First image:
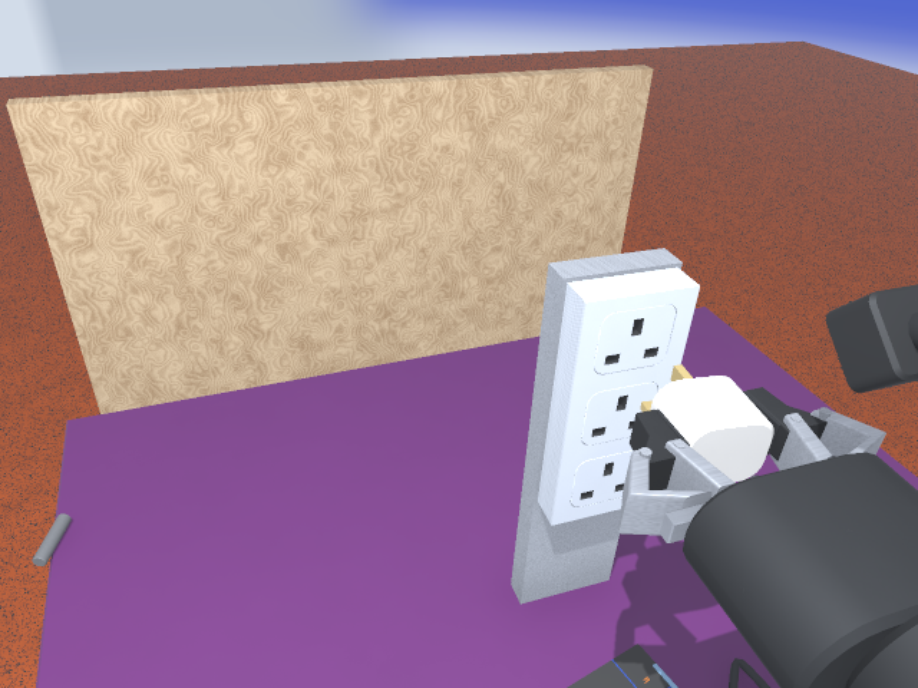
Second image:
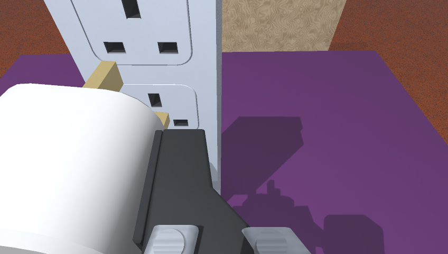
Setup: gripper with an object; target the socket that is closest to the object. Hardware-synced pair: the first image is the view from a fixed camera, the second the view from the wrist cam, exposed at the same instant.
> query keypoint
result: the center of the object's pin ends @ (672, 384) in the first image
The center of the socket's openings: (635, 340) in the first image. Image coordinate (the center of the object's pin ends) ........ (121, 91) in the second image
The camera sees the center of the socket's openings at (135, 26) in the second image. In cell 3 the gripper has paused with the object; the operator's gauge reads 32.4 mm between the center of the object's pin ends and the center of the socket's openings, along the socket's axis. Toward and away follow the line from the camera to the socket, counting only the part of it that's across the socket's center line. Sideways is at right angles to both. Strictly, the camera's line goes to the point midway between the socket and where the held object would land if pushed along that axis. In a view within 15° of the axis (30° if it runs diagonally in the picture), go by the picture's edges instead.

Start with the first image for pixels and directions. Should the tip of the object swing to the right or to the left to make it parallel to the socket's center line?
Left
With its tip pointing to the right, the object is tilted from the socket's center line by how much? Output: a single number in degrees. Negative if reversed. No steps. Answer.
+4.2
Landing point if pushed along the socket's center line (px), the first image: (636, 347)
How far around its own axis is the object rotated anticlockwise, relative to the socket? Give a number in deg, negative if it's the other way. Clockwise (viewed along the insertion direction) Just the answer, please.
0.0
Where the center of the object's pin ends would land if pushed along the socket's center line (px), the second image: (142, 36)
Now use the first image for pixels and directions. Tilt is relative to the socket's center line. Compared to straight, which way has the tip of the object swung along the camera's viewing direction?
Away from the camera
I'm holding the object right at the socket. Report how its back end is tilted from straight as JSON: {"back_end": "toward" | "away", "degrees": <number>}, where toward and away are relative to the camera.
{"back_end": "toward", "degrees": 4.9}
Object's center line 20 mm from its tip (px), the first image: (693, 411)
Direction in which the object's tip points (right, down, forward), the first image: [-0.21, -0.54, 0.81]
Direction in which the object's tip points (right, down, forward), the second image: [0.12, -0.74, 0.66]
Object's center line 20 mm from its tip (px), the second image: (92, 141)
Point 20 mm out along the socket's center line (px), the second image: (122, 56)
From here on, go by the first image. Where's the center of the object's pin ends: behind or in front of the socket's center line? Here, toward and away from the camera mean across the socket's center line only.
Behind
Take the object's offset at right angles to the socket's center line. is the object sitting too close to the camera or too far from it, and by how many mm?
too far from the camera, 4.2 mm
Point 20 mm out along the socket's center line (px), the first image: (656, 362)
